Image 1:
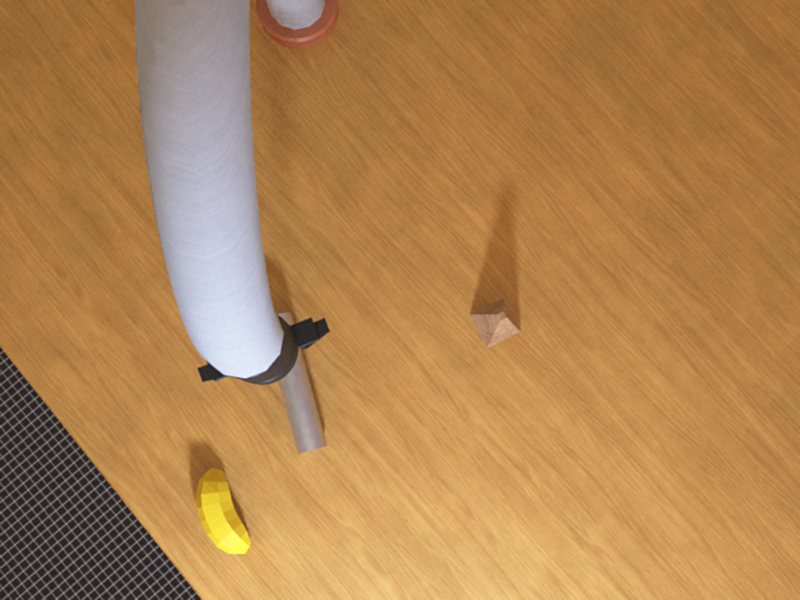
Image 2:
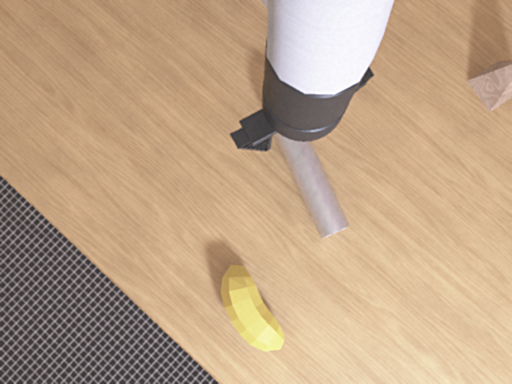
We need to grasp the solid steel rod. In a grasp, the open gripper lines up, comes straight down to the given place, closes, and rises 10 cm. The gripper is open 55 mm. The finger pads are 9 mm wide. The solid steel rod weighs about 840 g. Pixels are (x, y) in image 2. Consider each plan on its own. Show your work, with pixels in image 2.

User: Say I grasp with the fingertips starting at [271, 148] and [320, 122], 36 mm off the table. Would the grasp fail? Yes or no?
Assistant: Way in: clear.
Between the pads: nothing. They close 5 mm short of it.
Answer: Yes

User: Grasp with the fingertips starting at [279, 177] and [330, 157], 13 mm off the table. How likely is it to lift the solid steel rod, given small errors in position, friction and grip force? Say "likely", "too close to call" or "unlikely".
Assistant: Way in: clear.
The fingers overlap it by 18 mm from their tips.
Width at the pads: 30 mm
Once gripped, the pads press on it head-on.
Weight: about 840 g
Center of mass: [305, 166], 1 mm horizontally from the middle of where it's gripped
The pads can hold that.
Answer: likely

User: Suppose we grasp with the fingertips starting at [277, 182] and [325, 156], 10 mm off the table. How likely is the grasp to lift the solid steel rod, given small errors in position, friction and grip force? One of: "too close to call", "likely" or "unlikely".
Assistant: Way in: clear.
The fingers overlap it by 21 mm from their tips.
Width at the pads: 31 mm
Once gripped, the pads press on it head-on.
Weight: about 840 g
Center of mass: [305, 166], 1 mm horizontally from the middle of where it's gripped
The pads can hold that.
Answer: likely
